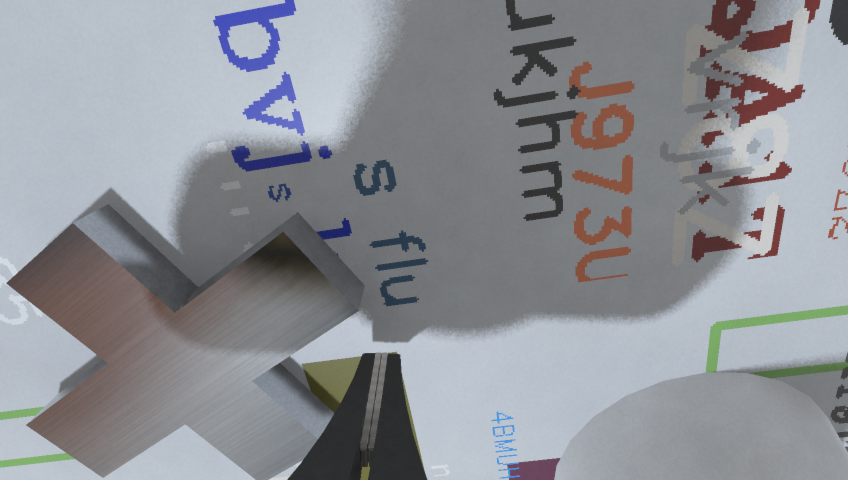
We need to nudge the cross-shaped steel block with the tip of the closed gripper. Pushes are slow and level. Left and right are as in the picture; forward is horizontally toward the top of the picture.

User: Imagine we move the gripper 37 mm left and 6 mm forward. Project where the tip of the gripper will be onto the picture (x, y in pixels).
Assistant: (230, 338)

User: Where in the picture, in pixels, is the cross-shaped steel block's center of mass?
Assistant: (191, 356)

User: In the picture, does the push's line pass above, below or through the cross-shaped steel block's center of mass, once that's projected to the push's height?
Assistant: Above it

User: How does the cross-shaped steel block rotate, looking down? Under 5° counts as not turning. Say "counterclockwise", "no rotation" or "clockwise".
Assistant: counterclockwise
